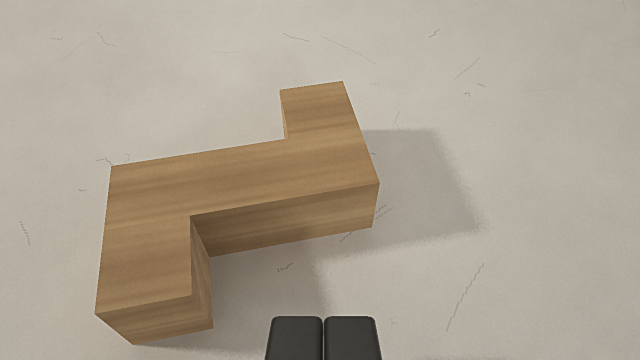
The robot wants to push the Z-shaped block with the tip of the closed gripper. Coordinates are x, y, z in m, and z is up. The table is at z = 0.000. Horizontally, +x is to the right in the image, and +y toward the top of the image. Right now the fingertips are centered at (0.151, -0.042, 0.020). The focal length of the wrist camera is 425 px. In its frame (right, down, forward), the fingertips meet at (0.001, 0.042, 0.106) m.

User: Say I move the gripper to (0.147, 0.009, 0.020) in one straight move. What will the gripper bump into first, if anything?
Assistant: The Z-shaped block

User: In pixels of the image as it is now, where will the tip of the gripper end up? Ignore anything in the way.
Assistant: (310, 185)
